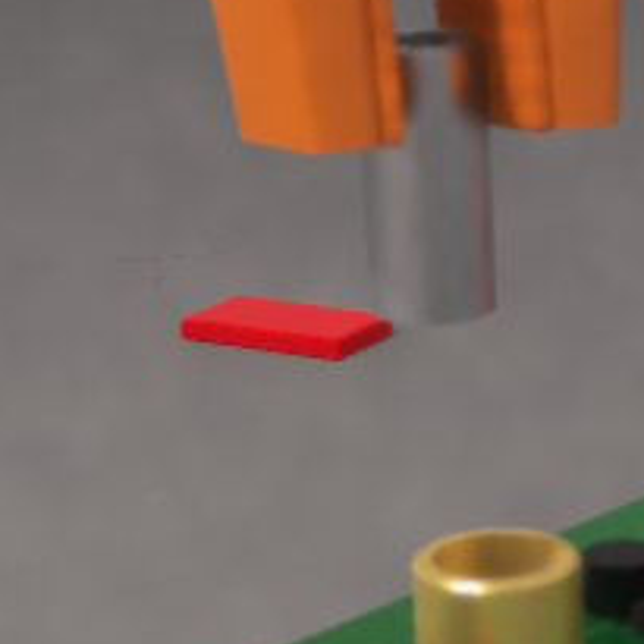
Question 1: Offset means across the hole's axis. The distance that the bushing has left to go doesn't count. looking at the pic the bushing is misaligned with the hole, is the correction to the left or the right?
to the right
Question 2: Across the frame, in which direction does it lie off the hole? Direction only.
left
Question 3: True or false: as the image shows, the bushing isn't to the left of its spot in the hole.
False
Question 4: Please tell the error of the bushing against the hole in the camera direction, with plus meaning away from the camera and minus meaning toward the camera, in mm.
-1.7 mm
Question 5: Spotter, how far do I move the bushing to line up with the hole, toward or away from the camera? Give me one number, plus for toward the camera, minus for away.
-1.7 mm
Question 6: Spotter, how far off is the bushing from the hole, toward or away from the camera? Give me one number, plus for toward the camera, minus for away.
+1.7 mm
